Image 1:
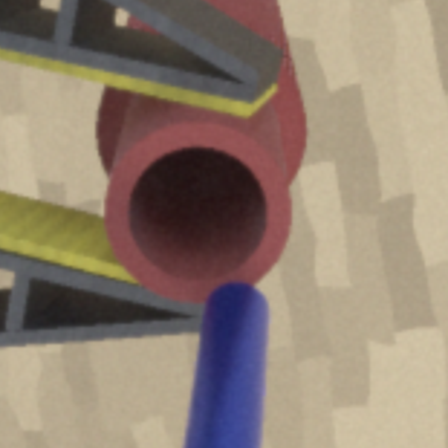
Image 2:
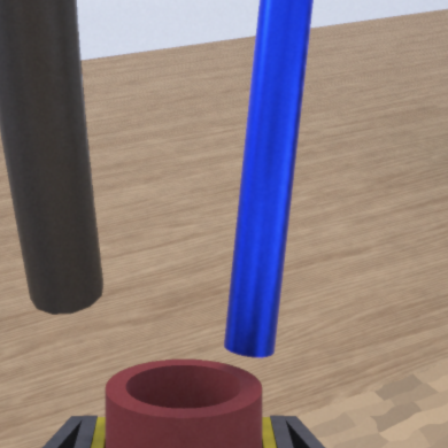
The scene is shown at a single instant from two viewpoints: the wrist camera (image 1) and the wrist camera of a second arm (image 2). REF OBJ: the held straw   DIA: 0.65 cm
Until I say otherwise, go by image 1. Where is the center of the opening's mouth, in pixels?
(197, 214)
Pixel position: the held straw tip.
(236, 312)
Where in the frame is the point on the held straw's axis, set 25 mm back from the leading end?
(223, 439)
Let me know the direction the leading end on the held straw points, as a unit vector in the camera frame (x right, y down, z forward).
[0.11, -0.35, 0.93]
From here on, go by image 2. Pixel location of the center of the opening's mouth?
(183, 384)
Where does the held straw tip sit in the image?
(249, 348)
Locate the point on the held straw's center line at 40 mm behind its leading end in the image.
(283, 28)
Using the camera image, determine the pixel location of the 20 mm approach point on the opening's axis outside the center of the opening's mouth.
(183, 216)
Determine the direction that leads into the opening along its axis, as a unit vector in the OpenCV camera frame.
[0.00, 1.00, 0.05]
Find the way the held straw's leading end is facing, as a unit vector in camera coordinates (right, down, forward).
[-0.09, 0.99, 0.09]
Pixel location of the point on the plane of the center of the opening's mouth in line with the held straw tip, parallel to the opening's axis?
(248, 368)
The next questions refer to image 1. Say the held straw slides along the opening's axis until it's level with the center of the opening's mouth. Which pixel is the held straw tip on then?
(236, 302)
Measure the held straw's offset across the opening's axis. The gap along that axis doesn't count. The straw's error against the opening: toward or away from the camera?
Away
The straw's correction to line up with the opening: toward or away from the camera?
Toward
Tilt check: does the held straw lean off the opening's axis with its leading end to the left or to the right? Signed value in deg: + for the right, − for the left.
3
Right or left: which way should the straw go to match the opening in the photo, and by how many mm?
Left, 3.8 mm
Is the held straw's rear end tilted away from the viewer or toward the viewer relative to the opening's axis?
away
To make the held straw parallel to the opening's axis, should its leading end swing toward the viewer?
no
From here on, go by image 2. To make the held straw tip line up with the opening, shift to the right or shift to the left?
left
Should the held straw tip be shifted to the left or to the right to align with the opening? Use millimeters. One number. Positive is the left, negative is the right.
8.0
